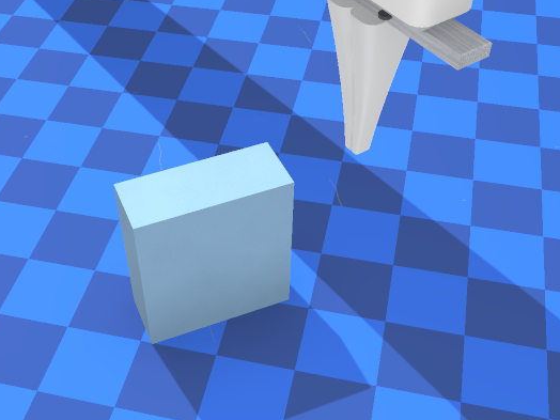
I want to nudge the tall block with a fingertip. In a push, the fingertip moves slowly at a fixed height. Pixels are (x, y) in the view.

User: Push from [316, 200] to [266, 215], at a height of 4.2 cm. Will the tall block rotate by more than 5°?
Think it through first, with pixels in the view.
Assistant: In the view, it goes mostly left.
The center of mass is at [207, 246]. Projected to the push's height, it's at [207, 233].
The push's line passes through the center of mass.
Pushing left, through the center of mass, slides it with almost no turn.
Answer: No.
